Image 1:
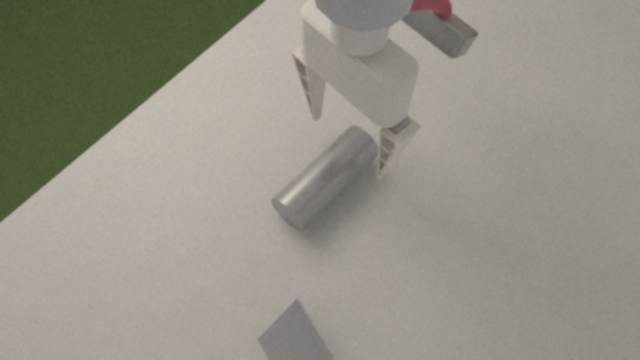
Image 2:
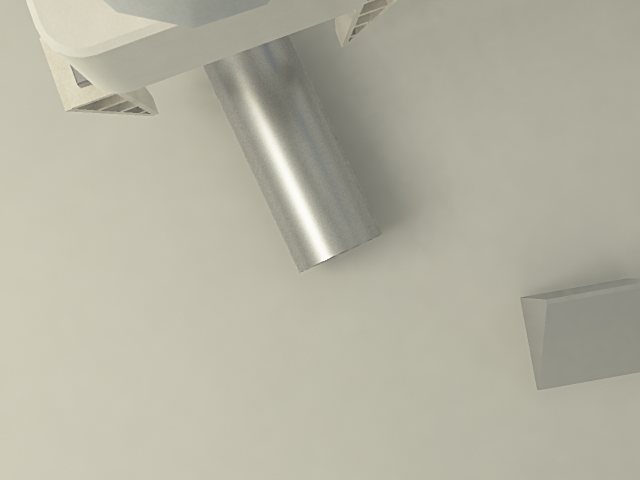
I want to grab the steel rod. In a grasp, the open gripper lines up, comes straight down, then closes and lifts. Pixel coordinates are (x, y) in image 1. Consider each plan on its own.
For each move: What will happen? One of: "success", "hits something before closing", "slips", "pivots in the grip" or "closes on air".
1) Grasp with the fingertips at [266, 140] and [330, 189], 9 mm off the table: hits something before closing
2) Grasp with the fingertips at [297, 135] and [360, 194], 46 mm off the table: closes on air
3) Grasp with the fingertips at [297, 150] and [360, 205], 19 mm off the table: success
